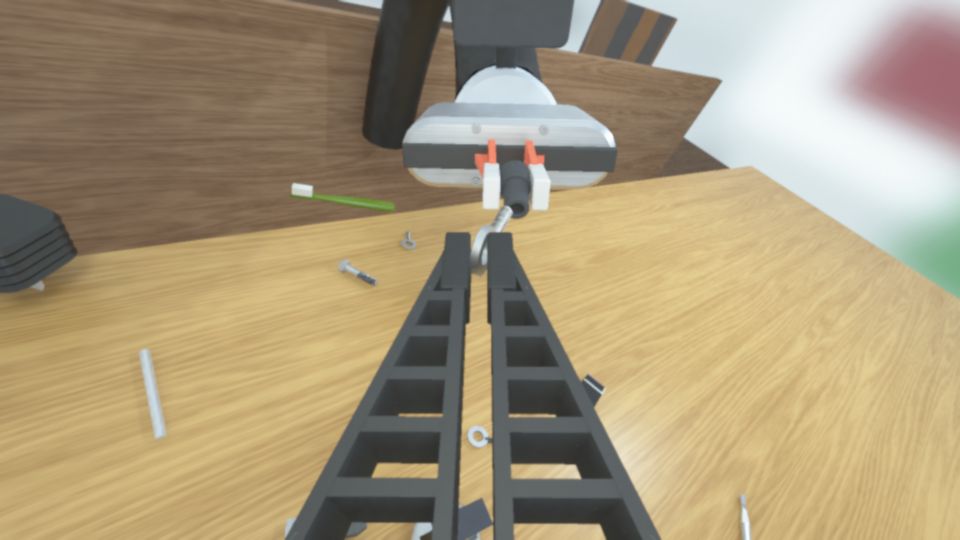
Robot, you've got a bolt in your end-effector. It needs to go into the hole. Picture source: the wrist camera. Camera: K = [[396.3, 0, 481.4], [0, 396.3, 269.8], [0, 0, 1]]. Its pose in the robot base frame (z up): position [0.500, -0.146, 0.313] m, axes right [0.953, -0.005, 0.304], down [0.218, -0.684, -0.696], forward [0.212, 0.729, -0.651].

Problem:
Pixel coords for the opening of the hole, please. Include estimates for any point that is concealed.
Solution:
(516, 209)
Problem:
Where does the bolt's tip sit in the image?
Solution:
(506, 211)
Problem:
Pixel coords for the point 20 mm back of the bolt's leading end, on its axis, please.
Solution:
(486, 244)
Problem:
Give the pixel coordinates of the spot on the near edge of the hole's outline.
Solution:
(516, 204)
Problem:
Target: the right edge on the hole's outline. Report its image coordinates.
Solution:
(523, 209)
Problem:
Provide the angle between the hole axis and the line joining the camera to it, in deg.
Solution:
39
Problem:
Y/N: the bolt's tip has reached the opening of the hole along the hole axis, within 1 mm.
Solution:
yes
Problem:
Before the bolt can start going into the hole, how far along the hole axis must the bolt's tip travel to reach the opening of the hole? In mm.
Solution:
1.0 mm
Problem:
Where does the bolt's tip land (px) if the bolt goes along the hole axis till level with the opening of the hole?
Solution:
(506, 209)
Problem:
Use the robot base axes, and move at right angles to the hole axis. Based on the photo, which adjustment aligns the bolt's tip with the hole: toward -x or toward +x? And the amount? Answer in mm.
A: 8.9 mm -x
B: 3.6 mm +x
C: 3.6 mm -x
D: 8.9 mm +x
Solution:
B
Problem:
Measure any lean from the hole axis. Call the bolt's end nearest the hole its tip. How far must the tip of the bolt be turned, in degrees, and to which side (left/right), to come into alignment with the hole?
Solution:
21 degrees, left
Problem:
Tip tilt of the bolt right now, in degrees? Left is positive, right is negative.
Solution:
-21°
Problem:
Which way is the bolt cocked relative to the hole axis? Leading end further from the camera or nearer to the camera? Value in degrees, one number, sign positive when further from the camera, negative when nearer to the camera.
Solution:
3
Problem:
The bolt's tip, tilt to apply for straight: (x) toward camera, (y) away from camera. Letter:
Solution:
x
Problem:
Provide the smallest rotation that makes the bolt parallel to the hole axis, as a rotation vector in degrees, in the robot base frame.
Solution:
[-5, -2, 21]
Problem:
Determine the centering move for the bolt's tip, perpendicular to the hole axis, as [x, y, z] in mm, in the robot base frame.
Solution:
[3.6, -0.1, 1.2]
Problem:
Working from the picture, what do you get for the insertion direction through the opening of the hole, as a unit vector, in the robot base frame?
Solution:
[0.00, 1.00, 0.08]
